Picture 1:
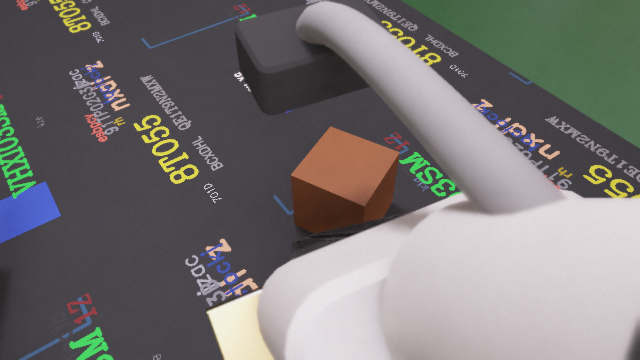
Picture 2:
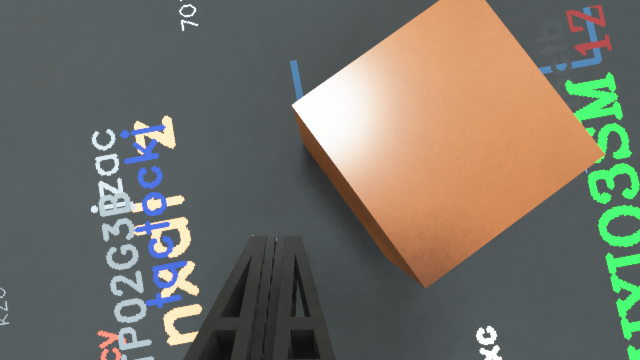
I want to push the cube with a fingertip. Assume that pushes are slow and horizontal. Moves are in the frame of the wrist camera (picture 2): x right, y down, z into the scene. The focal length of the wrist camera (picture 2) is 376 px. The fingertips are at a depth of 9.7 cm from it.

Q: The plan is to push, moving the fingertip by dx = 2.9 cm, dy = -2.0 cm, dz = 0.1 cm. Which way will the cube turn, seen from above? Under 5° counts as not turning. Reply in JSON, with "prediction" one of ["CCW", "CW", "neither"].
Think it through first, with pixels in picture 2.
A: The push goes from [277, 248] to [388, 172].
In picture 2, it goes mostly right.
The center of mass is at [418, 147].
The push's line passes through the center of mass.
Pushing right, through the center of mass, slides it with almost no turn.
Answer: {"prediction": "neither"}

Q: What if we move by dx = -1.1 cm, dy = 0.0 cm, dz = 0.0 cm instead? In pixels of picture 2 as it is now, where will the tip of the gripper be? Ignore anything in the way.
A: [234, 248]

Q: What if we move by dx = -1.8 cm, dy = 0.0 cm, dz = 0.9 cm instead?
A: [219, 240]

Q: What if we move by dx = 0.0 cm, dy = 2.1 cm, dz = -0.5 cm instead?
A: [275, 336]
